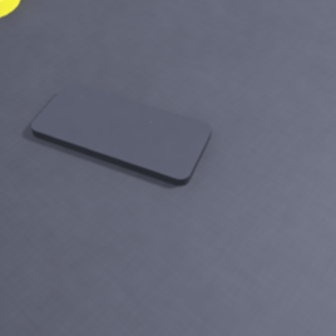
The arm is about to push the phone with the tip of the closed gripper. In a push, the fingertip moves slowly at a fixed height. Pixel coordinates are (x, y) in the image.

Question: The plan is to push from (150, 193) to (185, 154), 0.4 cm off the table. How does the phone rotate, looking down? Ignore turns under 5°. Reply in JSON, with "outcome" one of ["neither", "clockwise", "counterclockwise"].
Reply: {"outcome": "counterclockwise"}
